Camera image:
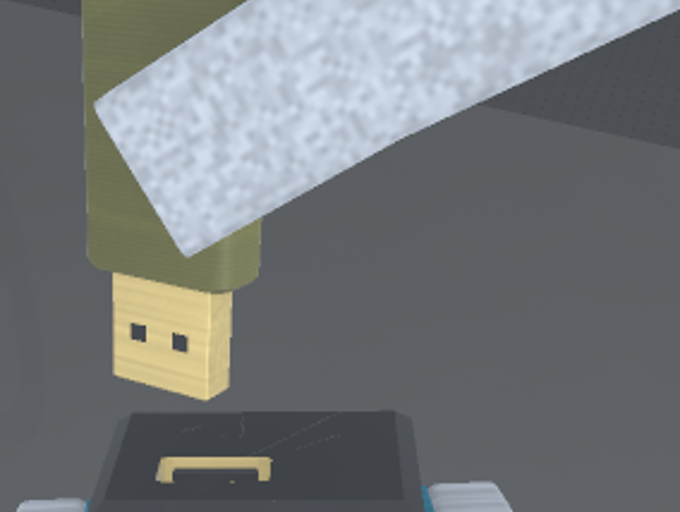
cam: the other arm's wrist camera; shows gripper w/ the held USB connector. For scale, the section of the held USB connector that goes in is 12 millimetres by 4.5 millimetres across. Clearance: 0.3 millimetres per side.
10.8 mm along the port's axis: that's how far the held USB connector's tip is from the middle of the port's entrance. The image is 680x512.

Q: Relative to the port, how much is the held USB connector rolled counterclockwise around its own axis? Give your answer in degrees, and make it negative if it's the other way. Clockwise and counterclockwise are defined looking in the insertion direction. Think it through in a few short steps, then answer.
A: Across its tip, its midline runs from [125, 370] to [218, 395]
Matched to the port, that would run from [115, 379] to [226, 386]
So it's rolled about 27° clockwise
Final answer: -27
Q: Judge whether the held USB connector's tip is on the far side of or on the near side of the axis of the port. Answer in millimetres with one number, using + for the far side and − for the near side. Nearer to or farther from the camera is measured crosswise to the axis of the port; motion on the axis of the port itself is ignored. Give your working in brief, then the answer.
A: Tip at [170, 382], port at [214, 469]
Gap along the axis ≈ 10.8 mm
Pushed straight in, it lands at [178, 468]
Its miss has a component of 3.7 px to the far side
Scale that way ≈ 4.63 px/mm
Offset = 3.7 / 4.63 = 0.8 mm
Final answer: +0.8
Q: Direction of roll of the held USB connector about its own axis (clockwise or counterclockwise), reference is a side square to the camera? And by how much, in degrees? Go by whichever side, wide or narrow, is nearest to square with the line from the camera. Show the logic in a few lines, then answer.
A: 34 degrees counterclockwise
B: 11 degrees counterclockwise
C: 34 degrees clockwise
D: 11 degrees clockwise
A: Across its tip, its midline runs from [125, 370] to [218, 395]
Square to the camera, that would run from [114, 381] to [226, 383]
So it's rolled about 34° clockwise
Final answer: C
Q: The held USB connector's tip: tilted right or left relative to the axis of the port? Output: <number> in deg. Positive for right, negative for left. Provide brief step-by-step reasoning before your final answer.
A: Tip at [170, 382]
30 mm back along its center line: [174, 83]
If it were straight, that would be at [144, 87]
The difference has a component of 30.3 px right
At about 10.85 px/mm, that's 30.3 / 10.85 = 2.8 mm
Its tail end leans asin(2.8 / 30) = 5° that way, so its tip points left
Final answer: -5
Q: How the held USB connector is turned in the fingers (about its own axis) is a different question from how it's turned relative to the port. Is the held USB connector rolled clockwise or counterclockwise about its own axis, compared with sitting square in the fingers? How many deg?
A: Clockwise, 27 degrees
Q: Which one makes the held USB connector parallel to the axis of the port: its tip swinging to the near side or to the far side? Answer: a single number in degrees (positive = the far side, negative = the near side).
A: +4
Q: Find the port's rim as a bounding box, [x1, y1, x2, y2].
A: [155, 457, 271, 481]
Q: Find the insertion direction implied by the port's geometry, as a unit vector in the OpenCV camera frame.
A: [0.06, 0.84, 0.55]
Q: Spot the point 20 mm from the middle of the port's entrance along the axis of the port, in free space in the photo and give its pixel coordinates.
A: [202, 301]
